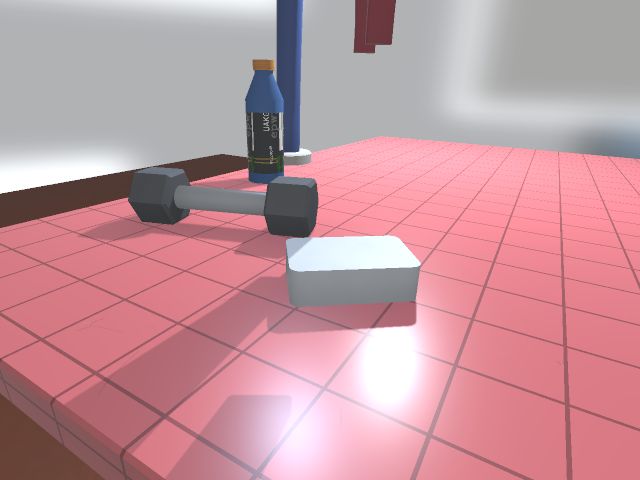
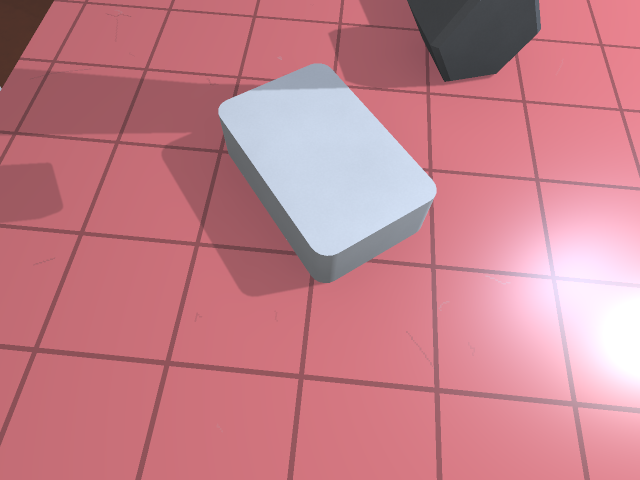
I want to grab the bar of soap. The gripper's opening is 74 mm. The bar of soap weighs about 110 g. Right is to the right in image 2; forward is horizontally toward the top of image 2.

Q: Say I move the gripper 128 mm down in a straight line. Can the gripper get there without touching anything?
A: Yes.
